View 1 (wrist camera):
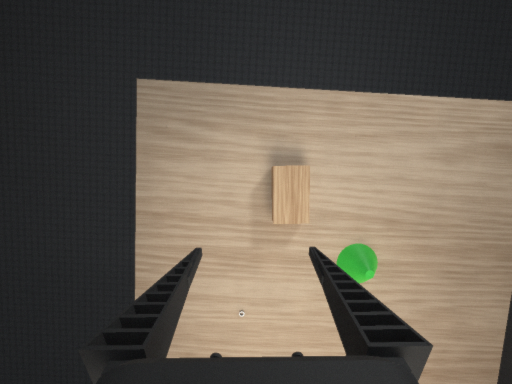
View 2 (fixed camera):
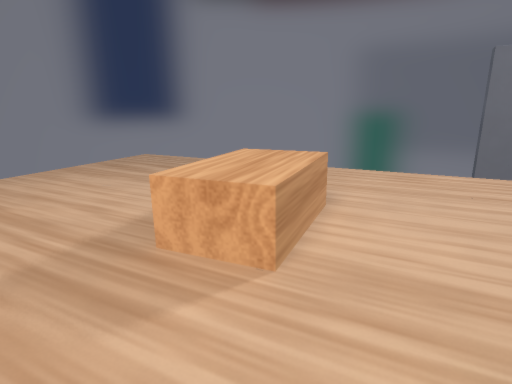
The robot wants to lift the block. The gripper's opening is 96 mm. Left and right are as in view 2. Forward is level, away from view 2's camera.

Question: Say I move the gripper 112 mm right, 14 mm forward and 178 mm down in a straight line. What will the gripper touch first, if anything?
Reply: The block
